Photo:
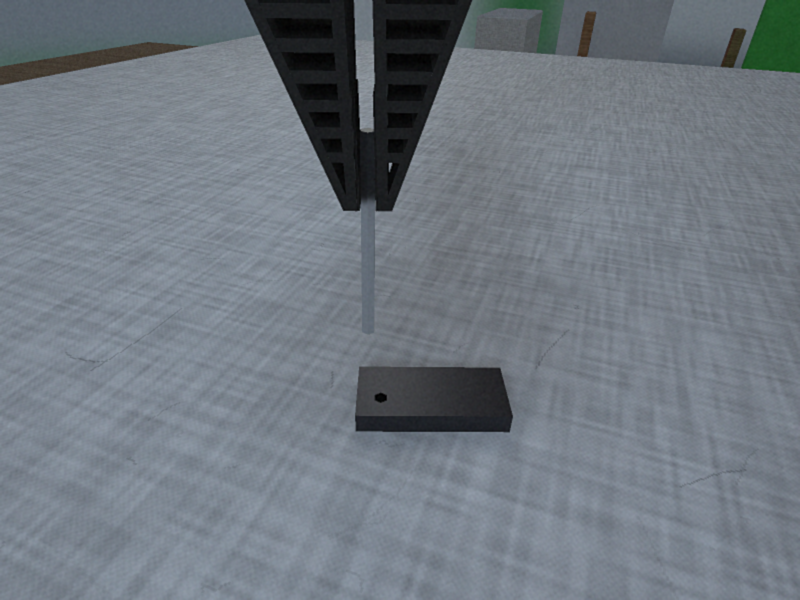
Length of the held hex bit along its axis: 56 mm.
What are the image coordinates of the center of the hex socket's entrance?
(380, 397)
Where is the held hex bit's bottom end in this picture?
(368, 330)
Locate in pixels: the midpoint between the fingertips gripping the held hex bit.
(368, 200)
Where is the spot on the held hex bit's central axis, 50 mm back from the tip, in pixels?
(367, 156)
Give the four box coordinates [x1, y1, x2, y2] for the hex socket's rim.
[374, 392, 387, 402]
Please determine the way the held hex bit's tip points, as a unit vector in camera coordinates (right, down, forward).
[-0.03, 0.81, 0.58]
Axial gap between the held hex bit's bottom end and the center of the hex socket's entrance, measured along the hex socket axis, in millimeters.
26 mm
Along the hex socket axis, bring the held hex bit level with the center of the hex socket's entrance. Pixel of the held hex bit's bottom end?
(369, 397)
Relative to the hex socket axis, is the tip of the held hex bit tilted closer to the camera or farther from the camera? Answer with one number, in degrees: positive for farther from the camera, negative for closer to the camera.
+1
